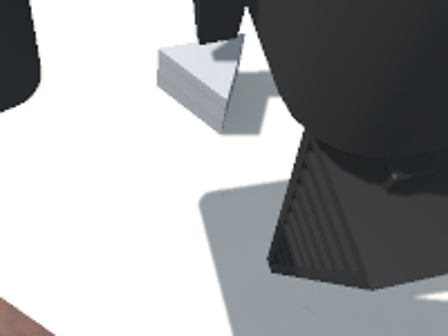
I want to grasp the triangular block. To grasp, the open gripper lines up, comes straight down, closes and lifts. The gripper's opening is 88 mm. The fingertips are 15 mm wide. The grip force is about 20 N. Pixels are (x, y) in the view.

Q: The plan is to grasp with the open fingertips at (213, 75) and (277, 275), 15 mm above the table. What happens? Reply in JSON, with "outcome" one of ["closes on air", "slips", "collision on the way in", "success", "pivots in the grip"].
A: {"outcome": "collision on the way in"}
